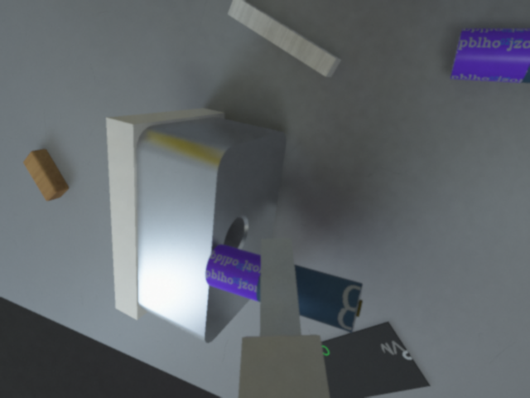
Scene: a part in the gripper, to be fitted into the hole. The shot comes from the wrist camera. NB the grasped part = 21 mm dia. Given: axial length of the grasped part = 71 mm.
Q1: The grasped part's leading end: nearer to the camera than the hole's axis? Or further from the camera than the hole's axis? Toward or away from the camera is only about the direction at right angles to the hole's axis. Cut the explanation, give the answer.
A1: Nearer

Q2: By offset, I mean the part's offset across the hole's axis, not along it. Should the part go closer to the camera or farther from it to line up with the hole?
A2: Farther

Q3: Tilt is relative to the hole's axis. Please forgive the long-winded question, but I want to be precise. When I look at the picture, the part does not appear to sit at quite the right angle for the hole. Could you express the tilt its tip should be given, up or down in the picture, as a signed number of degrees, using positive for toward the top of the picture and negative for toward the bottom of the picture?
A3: +5°

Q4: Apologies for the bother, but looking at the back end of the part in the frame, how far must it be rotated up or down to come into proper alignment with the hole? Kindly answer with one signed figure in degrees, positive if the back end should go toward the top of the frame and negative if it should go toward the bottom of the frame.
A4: -5°

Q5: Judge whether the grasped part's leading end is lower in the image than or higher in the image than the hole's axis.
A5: Lower

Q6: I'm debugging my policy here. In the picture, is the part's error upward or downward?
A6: Downward

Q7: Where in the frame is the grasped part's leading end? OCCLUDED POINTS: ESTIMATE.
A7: (215, 264)

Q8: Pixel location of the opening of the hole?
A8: (236, 238)

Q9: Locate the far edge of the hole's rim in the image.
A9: (243, 241)

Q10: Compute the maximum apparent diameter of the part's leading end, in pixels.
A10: 43 px

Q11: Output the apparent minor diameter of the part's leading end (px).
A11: 18 px

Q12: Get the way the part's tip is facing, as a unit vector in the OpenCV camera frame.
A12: [-0.91, -0.19, 0.35]

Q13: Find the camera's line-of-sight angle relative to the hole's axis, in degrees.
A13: 66°

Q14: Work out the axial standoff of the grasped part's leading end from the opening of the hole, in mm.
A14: 1.9 mm

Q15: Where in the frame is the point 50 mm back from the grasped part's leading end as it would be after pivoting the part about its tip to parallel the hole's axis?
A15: (309, 303)

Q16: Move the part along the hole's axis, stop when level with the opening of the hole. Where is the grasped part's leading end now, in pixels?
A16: (212, 263)

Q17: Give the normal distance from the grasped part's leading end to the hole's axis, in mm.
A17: 22.4 mm
